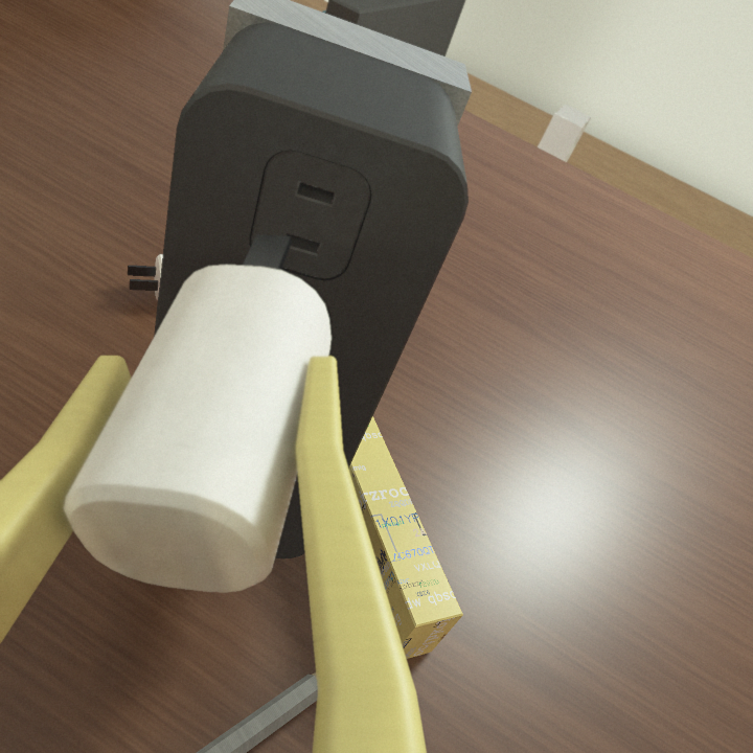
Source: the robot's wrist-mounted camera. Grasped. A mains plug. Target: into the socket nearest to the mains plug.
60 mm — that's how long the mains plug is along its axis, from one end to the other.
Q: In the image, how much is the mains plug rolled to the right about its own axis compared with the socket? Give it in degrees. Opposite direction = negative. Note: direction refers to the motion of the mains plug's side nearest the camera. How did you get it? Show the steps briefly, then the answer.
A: Across its tip, its midline runs from (263, 265) to (295, 267)
Matched to the socket, that would run from (263, 260) to (295, 271)
So it's rolled about 19° to the left
Final answer: -19
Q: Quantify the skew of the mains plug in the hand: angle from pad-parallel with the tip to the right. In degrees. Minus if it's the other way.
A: +6
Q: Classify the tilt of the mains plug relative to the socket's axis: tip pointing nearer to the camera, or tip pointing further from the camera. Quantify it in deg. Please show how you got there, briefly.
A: Tip at (279, 266)
50 mm back along its center line: (192, 485)
If it were straight, that would be at (225, 473)
The difference has a component of 21.2 px further from the camera
At about 4.55 px/mm, that's 21.2 / 4.55 = 4.7 mm
Its back end leans asin(4.7 / 50) = 5° that way, so its tip points nearer to the camera
Final answer: Nearer, 5°
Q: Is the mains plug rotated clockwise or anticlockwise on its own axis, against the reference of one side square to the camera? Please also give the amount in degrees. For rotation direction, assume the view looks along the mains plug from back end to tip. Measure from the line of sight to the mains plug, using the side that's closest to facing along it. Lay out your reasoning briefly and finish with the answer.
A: Across its tip, its midline runs from (263, 265) to (295, 267)
Square to the camera, that would run from (263, 259) to (294, 272)
So it's rolled about 25° anticlockwise
Final answer: Anticlockwise, 25°
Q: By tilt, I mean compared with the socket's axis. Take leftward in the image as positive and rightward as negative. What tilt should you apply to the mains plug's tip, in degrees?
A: 5°
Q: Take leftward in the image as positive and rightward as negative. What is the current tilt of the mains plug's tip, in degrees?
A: -5°
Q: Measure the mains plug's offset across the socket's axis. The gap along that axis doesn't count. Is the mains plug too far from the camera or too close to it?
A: Too close to the camera, by 1.0 mm.
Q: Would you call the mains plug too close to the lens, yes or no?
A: Yes
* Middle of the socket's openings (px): (308, 220)
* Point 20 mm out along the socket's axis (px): (297, 271)
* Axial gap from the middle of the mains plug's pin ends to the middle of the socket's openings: 21.5 mm
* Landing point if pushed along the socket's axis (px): (293, 211)
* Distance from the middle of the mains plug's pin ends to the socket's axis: 3.7 mm
